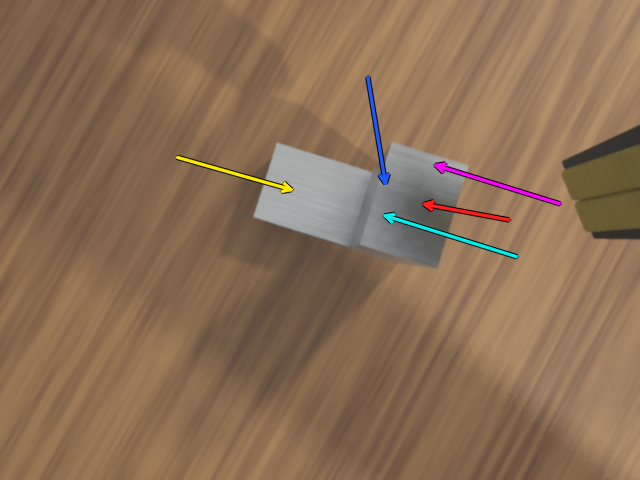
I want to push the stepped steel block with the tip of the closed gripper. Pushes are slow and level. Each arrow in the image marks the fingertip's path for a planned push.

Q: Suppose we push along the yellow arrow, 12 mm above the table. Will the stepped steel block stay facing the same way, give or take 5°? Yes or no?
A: Yes
